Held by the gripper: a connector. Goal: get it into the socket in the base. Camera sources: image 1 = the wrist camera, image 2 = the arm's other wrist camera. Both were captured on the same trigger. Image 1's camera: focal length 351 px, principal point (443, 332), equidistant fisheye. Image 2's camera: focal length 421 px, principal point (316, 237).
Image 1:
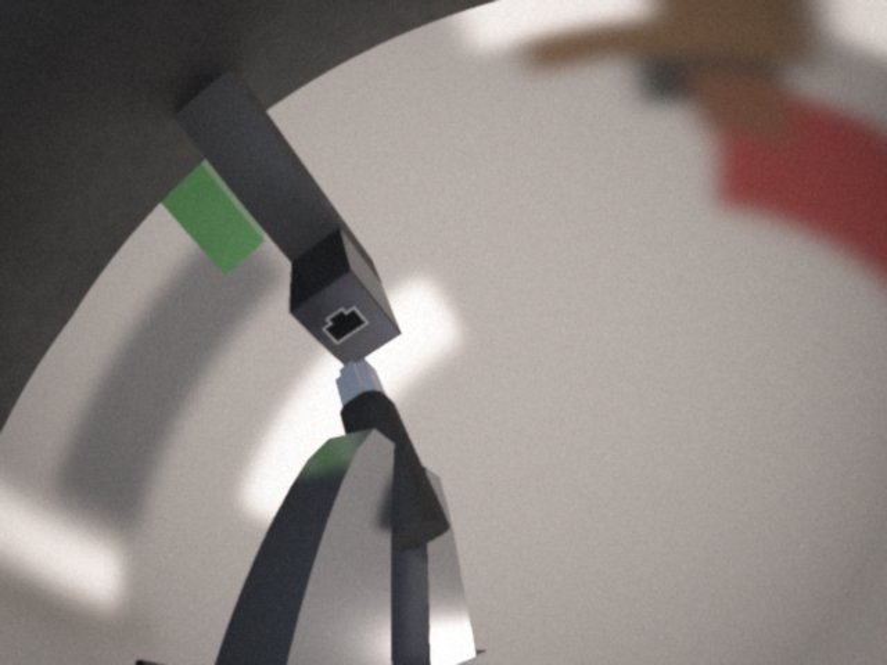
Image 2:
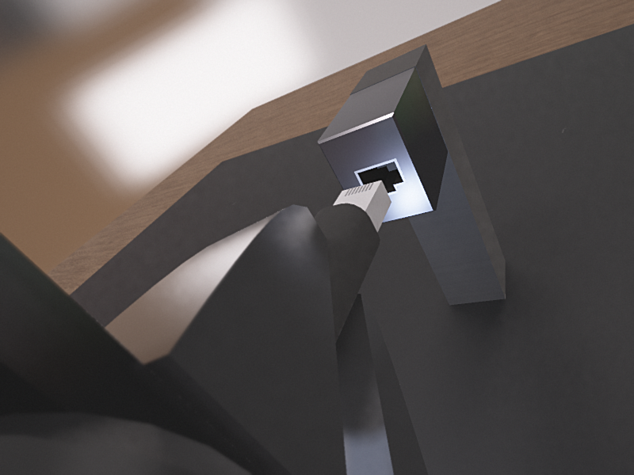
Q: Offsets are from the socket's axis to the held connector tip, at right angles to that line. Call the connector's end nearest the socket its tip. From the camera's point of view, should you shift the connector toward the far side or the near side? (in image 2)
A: The far side
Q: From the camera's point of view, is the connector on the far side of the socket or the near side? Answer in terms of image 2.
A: The near side
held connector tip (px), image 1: (355, 374)
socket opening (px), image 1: (345, 325)
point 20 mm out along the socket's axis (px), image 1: (353, 364)
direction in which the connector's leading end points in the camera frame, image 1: [-0.40, -0.57, 0.72]
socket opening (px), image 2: (380, 177)
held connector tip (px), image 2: (366, 195)
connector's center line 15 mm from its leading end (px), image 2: (348, 229)
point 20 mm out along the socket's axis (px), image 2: (364, 215)
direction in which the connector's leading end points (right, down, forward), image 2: [0.38, -0.60, 0.71]
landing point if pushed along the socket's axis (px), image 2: (381, 161)
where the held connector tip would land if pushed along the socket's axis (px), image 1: (347, 338)
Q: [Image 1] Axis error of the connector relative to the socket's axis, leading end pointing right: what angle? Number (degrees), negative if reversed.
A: -4
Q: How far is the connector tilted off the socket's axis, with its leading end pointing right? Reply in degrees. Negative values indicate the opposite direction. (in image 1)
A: -4
